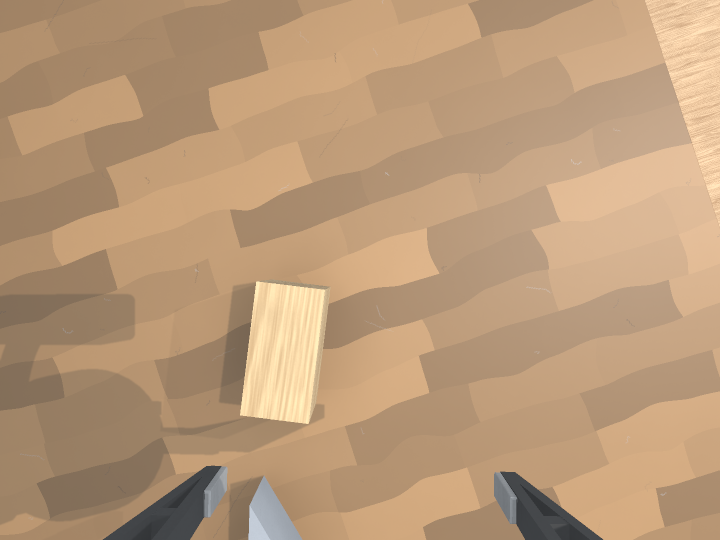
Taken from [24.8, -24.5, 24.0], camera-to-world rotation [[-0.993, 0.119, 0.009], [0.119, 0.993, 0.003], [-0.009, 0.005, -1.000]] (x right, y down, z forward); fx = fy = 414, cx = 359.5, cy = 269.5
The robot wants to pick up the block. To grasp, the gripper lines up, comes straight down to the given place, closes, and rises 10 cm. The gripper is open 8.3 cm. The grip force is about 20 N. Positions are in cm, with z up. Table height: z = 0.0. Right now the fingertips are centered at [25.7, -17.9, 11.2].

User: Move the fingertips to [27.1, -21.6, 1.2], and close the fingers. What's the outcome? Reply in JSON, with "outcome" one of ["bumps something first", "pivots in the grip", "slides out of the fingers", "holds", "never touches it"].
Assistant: {"outcome": "holds"}

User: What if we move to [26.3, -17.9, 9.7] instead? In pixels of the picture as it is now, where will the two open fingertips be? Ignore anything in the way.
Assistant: [224, 458] and [463, 463]

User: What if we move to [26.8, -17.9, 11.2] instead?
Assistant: [191, 482] and [457, 487]

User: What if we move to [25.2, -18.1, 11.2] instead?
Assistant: [242, 470] and [509, 475]

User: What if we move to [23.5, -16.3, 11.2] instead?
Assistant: [302, 520] and [568, 526]

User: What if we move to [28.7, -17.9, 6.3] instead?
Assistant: [195, 428] and [388, 432]

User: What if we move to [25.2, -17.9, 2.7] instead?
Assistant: [291, 393] and [452, 396]
